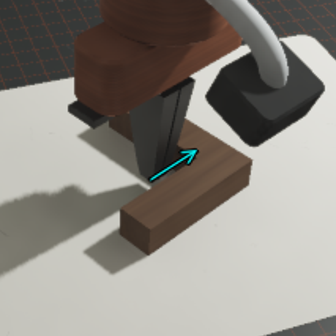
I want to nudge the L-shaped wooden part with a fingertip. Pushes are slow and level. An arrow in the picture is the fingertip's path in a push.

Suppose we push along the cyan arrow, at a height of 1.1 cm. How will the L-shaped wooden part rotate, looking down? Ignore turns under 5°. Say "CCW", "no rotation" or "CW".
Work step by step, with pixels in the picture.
The push goes from (150, 179) to (195, 151).
In the picture, it goes mostly right.
The center of mass is at (176, 165).
The push's line passes through the center of mass.
Pushing right, through the center of mass, slides it with almost no turn.
Answer: no rotation
